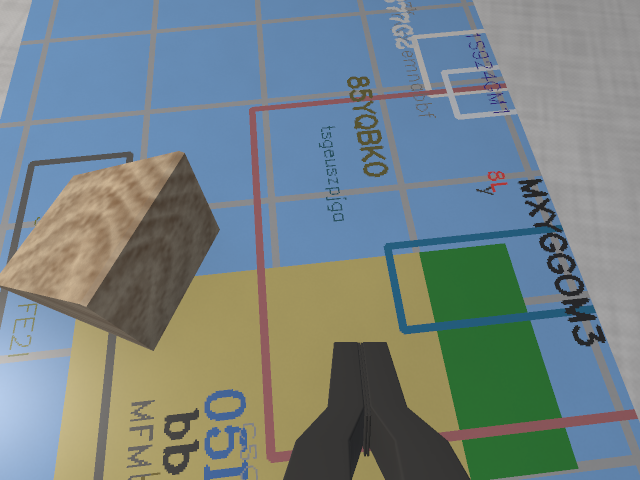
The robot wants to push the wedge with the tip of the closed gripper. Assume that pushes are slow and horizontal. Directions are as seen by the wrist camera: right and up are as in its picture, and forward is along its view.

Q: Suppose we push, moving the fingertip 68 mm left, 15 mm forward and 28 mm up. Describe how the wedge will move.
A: It slides along with almost no turn.

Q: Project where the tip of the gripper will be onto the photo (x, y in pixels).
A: (159, 267)

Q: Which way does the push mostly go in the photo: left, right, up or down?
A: left

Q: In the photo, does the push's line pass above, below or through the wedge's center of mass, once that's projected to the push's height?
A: Through it
